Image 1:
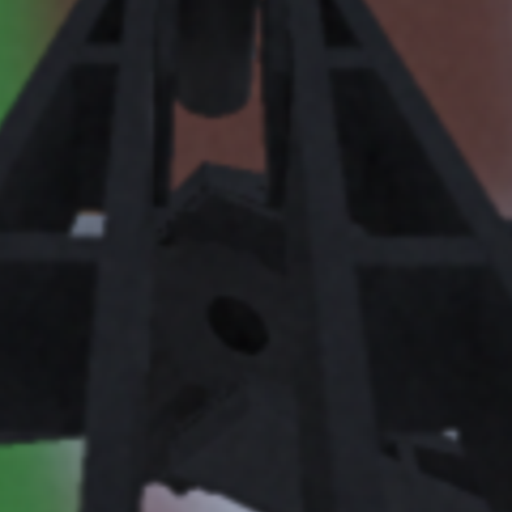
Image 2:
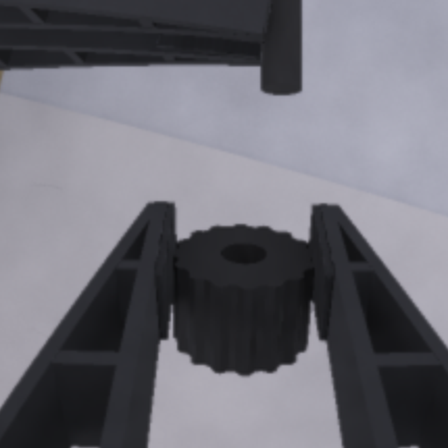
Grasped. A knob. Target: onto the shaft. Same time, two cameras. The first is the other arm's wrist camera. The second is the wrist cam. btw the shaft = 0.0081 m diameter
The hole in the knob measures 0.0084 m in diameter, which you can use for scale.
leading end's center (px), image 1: (237, 324)
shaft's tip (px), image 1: (212, 89)
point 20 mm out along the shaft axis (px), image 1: (204, 216)
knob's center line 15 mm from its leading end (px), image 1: (173, 392)
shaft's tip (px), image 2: (281, 89)
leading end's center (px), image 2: (244, 253)
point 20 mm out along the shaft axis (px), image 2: (280, 191)
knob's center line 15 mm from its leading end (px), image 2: (241, 322)
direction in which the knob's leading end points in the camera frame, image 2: [0.05, -0.89, -0.44]
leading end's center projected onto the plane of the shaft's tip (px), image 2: (246, 83)
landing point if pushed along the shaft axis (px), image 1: (254, 135)
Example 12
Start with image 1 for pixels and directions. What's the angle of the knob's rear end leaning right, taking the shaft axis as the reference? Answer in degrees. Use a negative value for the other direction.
-29
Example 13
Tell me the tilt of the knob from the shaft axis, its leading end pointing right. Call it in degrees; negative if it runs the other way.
29
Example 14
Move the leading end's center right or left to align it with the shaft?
left
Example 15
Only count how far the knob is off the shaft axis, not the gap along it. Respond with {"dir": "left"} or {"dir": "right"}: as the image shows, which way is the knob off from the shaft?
{"dir": "right"}
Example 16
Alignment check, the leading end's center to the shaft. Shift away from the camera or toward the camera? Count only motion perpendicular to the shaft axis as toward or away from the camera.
away
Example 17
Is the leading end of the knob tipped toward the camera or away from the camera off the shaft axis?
away
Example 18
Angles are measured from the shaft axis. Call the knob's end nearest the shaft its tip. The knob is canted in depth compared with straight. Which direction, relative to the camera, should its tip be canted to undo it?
Toward the camera
